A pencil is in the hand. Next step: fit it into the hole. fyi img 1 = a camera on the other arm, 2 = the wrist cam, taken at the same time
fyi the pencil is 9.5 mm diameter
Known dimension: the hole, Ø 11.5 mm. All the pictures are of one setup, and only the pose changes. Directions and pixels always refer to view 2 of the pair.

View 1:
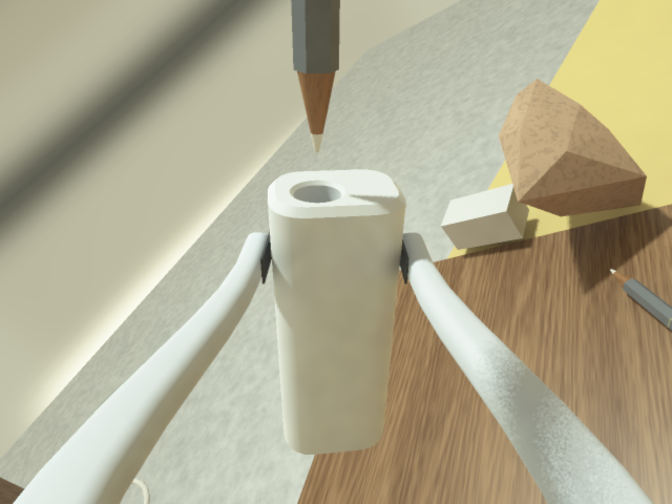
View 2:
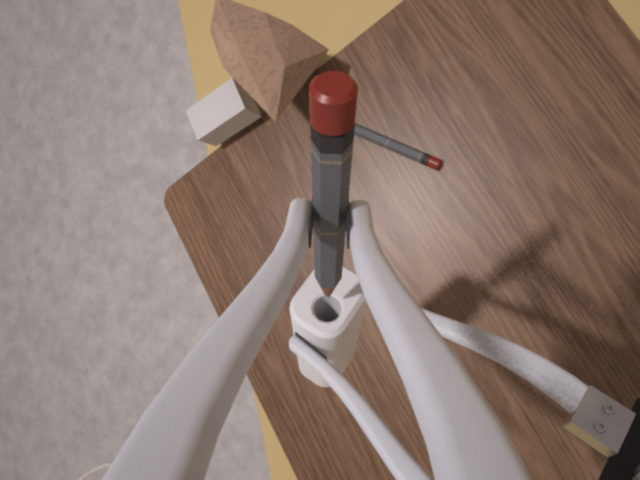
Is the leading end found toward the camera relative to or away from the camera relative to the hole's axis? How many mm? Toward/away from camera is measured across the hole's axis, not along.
0.0 mm
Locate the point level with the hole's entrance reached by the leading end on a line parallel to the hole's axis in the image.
(327, 307)

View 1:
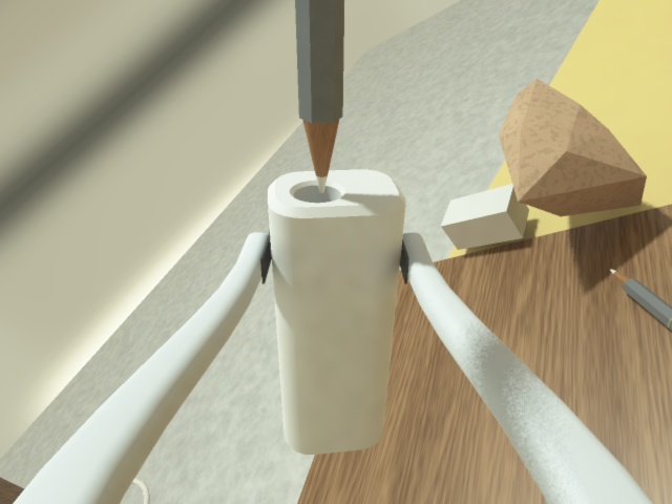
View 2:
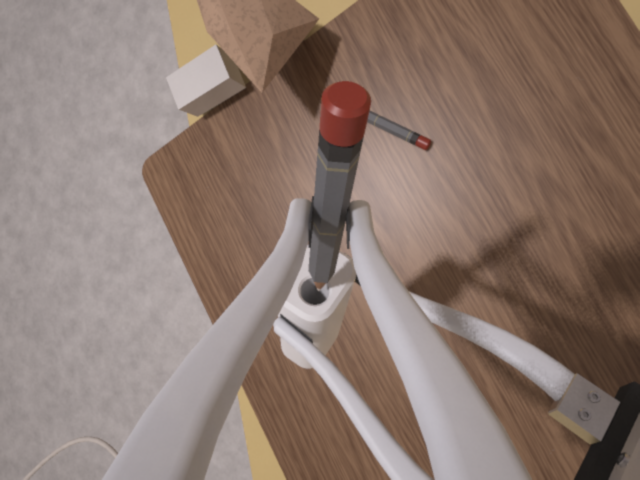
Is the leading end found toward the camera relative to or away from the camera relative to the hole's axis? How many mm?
Away, 0.3 mm
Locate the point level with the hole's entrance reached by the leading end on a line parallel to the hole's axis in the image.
(318, 289)
